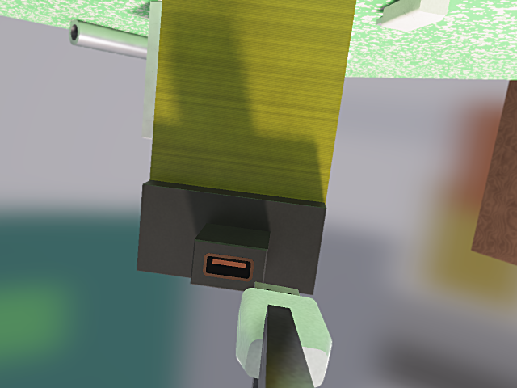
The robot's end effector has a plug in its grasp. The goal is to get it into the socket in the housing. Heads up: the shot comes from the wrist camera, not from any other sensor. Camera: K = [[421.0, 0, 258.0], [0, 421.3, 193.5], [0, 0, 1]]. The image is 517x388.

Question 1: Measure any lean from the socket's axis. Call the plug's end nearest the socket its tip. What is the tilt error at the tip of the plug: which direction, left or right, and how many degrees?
Left, 3.9°
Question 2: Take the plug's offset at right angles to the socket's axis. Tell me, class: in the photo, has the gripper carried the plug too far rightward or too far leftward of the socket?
It has carried it too far rightward.
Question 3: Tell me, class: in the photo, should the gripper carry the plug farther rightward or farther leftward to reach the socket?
It should carry it farther leftward.
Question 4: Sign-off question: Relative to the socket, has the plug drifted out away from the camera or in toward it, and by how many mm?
Out away from the camera, 1.1 mm
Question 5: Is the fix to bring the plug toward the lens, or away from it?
Toward the lens, 1.1 mm.
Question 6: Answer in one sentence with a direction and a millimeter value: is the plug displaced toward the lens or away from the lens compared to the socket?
It is displaced 1.1 mm away from the lens.
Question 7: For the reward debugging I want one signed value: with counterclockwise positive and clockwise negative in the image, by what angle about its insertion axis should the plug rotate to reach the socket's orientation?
3.9°
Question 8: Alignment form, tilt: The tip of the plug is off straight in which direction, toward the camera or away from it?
The tip is off straight by 5.0° away from the camera.
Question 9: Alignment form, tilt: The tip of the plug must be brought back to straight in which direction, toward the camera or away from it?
The tip must be brought back 5.0° toward the camera.
